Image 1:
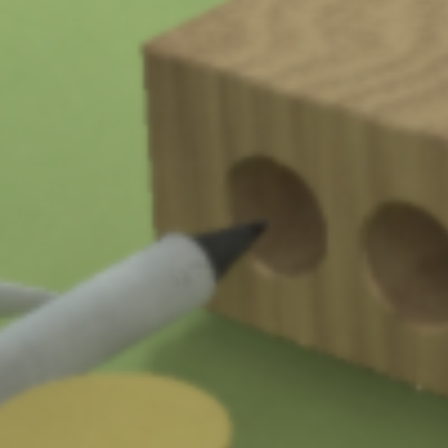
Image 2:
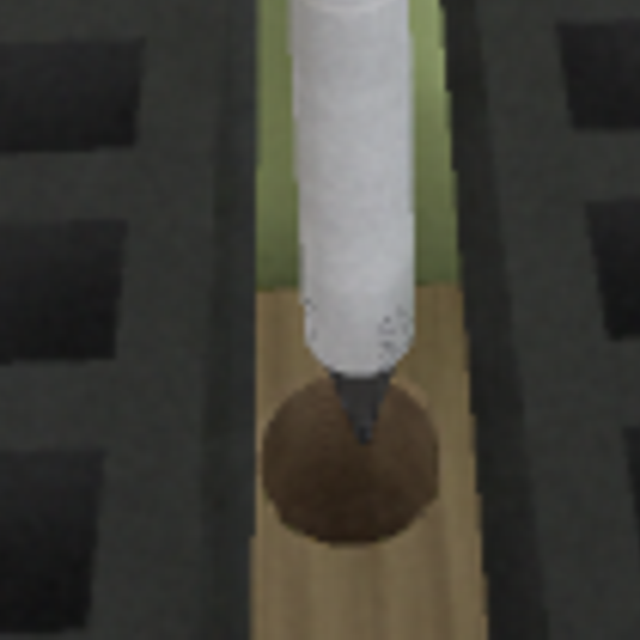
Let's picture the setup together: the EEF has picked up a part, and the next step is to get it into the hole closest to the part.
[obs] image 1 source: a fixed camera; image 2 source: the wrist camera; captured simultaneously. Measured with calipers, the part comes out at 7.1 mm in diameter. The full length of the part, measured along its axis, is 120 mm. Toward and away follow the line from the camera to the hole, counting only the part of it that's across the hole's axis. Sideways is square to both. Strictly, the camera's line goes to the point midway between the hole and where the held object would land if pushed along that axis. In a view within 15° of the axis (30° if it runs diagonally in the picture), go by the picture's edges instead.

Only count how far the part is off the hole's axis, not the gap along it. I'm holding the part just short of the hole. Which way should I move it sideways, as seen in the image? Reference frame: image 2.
Left.

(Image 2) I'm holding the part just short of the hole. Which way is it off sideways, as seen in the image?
Right.
